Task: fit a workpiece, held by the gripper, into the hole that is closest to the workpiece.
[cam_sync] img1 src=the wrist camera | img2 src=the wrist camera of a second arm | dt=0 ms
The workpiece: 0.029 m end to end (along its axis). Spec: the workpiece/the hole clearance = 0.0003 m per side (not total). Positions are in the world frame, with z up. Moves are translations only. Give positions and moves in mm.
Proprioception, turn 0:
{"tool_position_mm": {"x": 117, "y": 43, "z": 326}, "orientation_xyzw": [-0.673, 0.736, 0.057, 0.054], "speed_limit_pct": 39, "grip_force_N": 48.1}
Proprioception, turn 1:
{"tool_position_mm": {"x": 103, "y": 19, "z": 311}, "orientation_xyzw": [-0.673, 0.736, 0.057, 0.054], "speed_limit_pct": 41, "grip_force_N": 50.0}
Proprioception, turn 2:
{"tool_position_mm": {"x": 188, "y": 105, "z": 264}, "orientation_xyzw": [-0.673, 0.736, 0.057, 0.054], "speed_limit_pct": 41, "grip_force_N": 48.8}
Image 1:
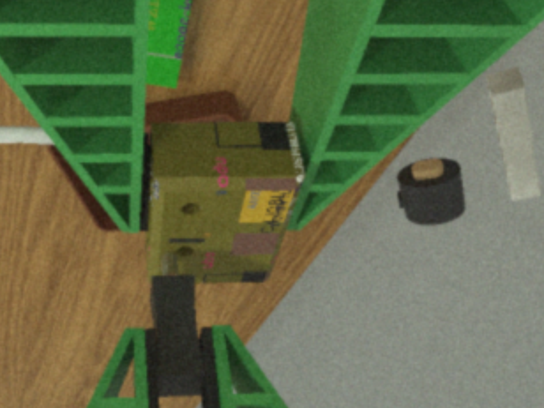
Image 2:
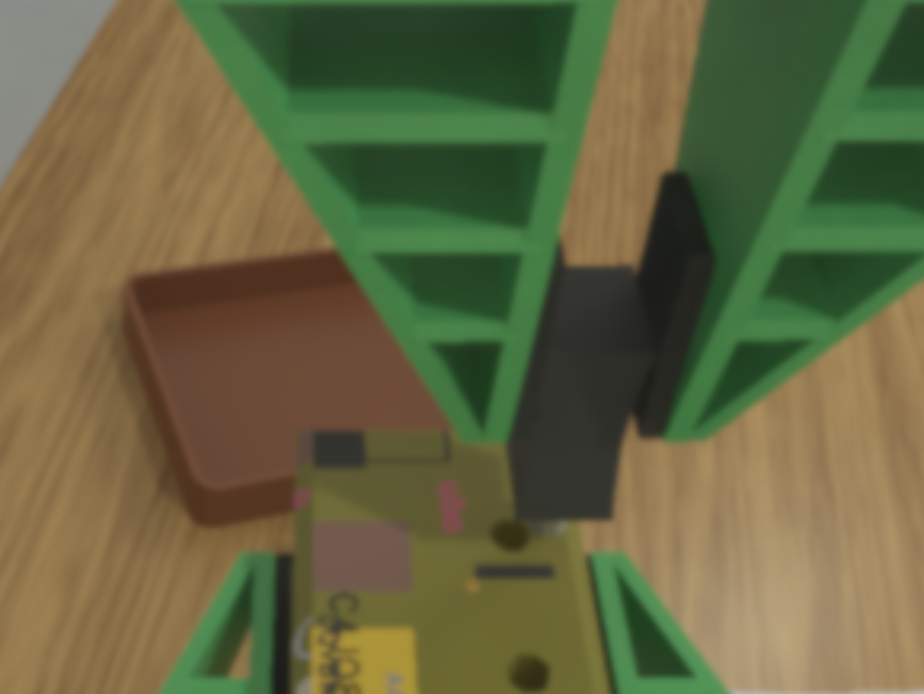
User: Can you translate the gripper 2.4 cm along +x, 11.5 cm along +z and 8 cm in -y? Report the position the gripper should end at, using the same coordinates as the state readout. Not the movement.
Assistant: {"x": 212, "y": 25, "z": 379}
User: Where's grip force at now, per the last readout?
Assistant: 48.8 N
